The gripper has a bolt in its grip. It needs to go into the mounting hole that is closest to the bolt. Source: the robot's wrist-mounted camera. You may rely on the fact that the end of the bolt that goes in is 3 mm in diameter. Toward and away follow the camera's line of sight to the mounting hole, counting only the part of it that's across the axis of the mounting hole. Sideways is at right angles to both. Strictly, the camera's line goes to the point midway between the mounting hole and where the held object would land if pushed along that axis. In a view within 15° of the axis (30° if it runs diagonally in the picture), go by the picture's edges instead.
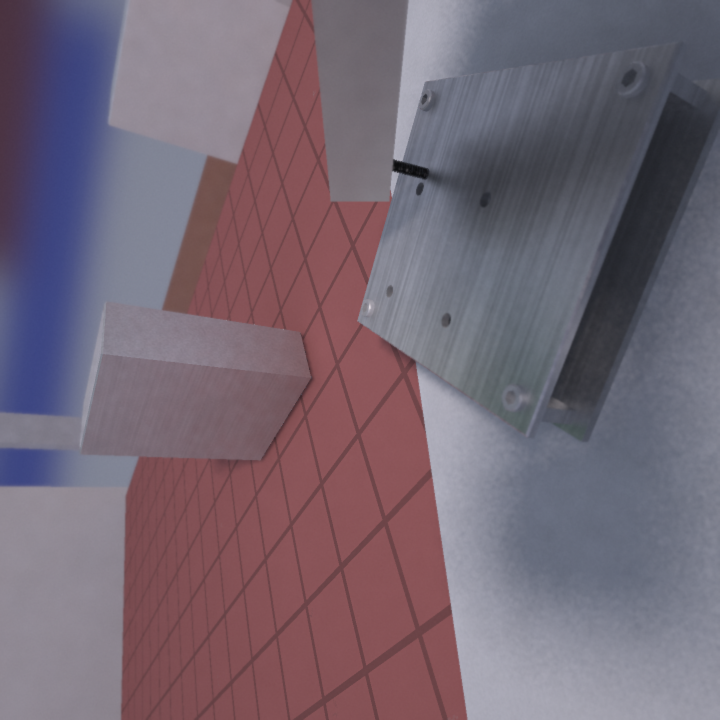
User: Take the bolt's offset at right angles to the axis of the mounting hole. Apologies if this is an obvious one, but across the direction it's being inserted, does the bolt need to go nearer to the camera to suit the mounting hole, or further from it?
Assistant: further
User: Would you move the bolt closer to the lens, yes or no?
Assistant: No
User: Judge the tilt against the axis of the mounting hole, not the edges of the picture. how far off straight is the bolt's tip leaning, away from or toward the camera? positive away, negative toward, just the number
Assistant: -6°
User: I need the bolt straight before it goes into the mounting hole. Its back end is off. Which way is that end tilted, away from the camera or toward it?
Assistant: Away from the camera.
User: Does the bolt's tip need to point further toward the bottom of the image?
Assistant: Yes
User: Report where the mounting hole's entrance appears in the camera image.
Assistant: (419,189)
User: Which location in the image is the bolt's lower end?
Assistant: (426,174)
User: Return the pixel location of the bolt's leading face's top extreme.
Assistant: (428,168)
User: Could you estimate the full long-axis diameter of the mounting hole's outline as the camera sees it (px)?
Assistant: 14
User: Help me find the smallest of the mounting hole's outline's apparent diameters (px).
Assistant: 7
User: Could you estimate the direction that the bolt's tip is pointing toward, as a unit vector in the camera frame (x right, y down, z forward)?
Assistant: [0.92, 0.10, 0.37]
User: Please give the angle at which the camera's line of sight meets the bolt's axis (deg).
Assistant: 65
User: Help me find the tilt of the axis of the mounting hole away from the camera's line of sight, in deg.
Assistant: 59
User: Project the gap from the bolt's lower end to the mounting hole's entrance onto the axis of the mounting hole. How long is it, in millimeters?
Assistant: 0.3 mm
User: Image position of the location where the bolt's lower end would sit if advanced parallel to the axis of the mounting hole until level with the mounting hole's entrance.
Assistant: (427,174)
